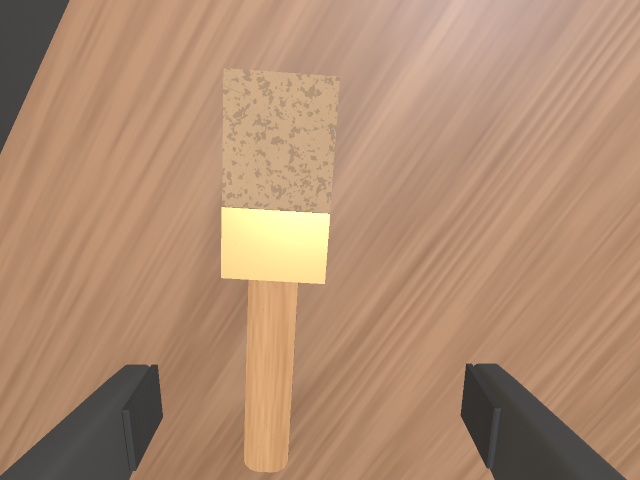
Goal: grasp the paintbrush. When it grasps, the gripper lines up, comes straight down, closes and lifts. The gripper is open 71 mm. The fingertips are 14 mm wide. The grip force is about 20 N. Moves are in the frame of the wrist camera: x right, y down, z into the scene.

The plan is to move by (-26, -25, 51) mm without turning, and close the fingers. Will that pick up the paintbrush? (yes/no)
no

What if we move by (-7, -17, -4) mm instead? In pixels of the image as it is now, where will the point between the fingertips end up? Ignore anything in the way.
(281, 320)

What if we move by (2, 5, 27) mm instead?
(321, 377)

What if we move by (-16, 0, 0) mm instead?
(246, 390)

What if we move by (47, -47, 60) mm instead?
(440, 209)
